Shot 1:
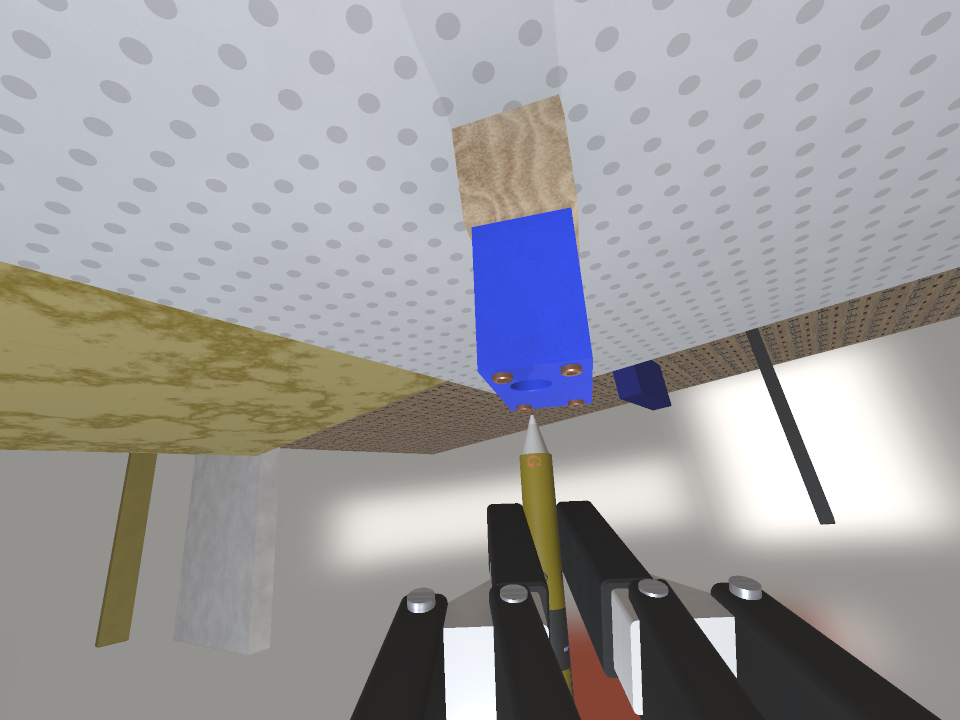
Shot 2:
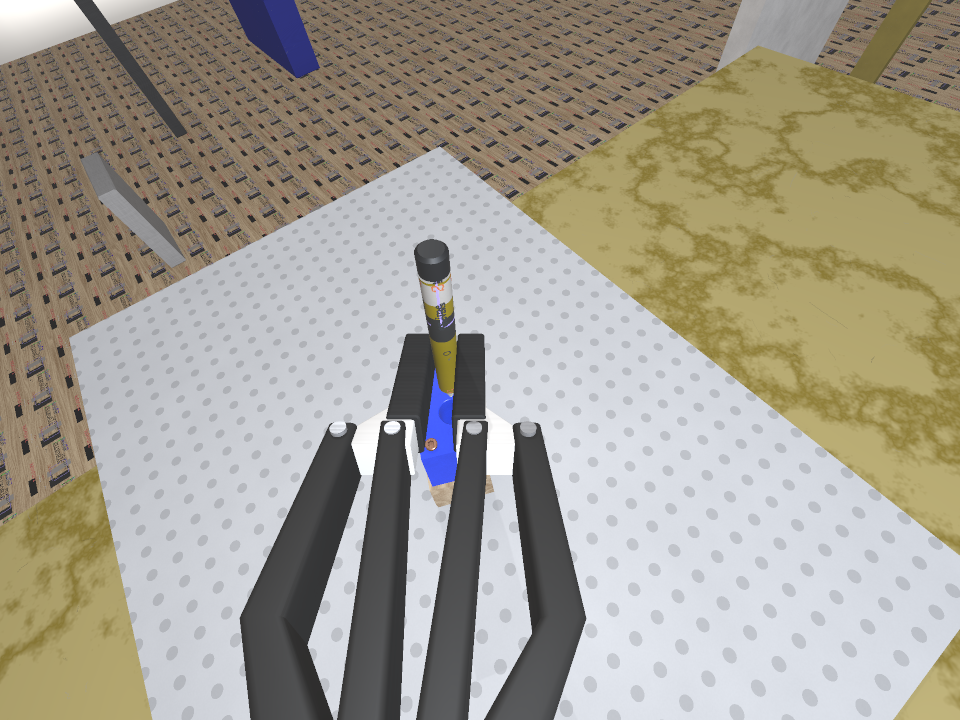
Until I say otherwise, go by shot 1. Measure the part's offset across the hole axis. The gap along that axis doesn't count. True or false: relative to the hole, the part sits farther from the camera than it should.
True

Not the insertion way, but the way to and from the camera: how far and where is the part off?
3.8 mm too far from the camera

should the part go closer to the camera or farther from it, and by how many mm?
closer to the camera, 3.8 mm
